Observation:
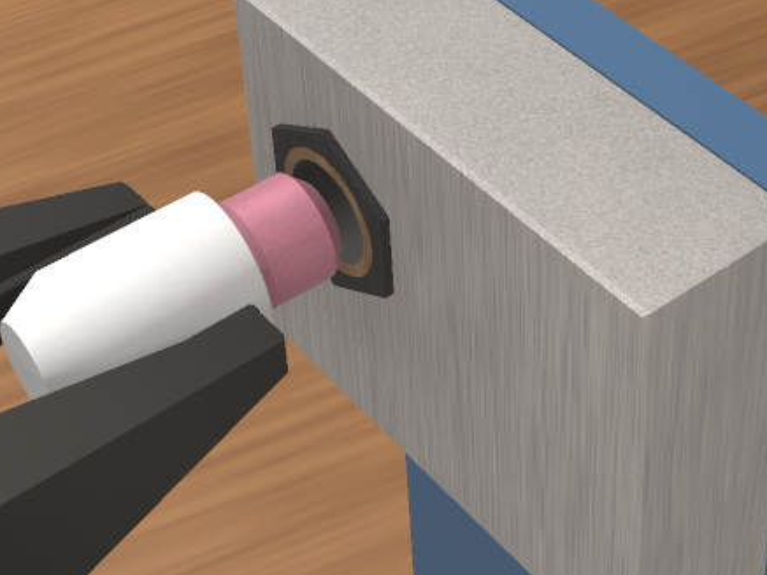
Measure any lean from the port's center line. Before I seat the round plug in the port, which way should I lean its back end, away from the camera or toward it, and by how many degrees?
Toward the camera, by 3 degrees.
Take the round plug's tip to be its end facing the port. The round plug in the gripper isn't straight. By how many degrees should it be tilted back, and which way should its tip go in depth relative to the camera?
3°, tip away from the camera
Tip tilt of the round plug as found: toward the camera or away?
As found, the tip is tilted 3° toward the camera.
